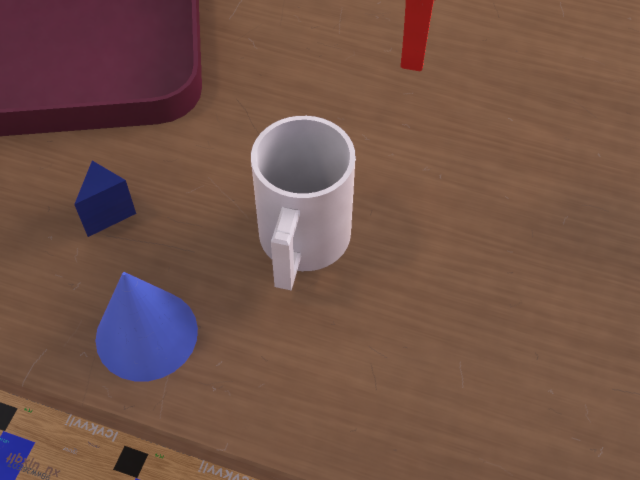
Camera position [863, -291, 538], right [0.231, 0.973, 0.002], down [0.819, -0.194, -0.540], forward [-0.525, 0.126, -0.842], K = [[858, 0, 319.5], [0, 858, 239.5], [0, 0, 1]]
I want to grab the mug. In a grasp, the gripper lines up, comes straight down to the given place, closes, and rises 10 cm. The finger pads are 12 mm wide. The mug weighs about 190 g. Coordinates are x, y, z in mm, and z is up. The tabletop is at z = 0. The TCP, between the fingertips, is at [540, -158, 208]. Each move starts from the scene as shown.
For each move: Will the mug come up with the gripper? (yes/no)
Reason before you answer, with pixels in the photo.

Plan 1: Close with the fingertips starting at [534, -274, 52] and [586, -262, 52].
Open fingertips: [231, 224] and [264, 285]
Their height above the table: 52 mm
Way in: clear.
Between the pads: nothing. They close 6 mm to the side of it.
Answer: no

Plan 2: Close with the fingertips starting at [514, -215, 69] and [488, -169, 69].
Open fingertips: [308, 170] and [363, 130]
Their height above the table: 69 mm
Way in: clear.
The fingers overlap it by 23 mm from their tips.
Width at the pads: 3 mm
Once gripped, the pads press on it head-on.
Weight: about 190 g
Center of mass: [302, 207], 38 mm horizontally from the middle of where it's gripped
The pads can hold that.
Answer: yes

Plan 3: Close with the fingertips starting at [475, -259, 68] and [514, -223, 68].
Open fingertips: [235, 139] and [297, 173]
Their height above the table: 68 mm
Way in: clear.
The fingers overlap it by 23 mm from their tips.
Width at the pads: 3 mm
Once gripped, the pads press on it head-on.
Weight: about 190 g
Center of mass: [302, 207], 35 mm horizontally from the middle of where it's gripped
The pads can hold that.
Answer: yes

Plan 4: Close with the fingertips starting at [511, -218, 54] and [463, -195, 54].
Open fingertips: [303, 181] and [319, 124]
Their height above the table: 54 mm
Way in: clear.
The fingers overlap it by 38 mm from their tips.
Width at the pads: 4 mm
Once gripped, the pads press on it head-on.
Weight: about 190 g
Center of mass: [302, 207], 39 mm horizontally from the middle of where it's gripped
The pads can hold that.
Answer: yes

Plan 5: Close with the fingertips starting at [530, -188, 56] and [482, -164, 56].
Open fingertips: [352, 192] and [367, 134]
Their height above the table: 56 mm
Way in: a finger hits the mug at [353, 163].
Answer: no

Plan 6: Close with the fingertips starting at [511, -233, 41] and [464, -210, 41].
Open fingertips: [283, 196] and [300, 139]
Their height above the table: 41 mm
Way in: clear.
The fingers overlap it by 51 mm from their tips.
Width at the pads: 11 mm
Once gripped, the pads press on it head-on.
Weight: about 190 g
Center of mass: [302, 207], 38 mm horizontally from the middle of where it's gripped
The pads can hold that.
Answer: yes

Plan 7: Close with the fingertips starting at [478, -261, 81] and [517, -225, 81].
Open fingertips: [231, 132] and [294, 166]
Their height above the table: 81 mm
Way in: clear.
The fingers overlap it by 11 mm from their tips.
Width at the pads: 4 mm
Once gripped, the pads press on it head-on.
Weight: about 190 g
Center of mass: [302, 207], 35 mm horizontally from the middle of where it's gripped
The pads can hold that.
Answer: yes

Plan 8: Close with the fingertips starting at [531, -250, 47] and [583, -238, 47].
Open fingertips: [265, 219] and [298, 278]
Their height above the table: 47 mm
Way in: a finger hits the mug at [263, 176].
Answer: no
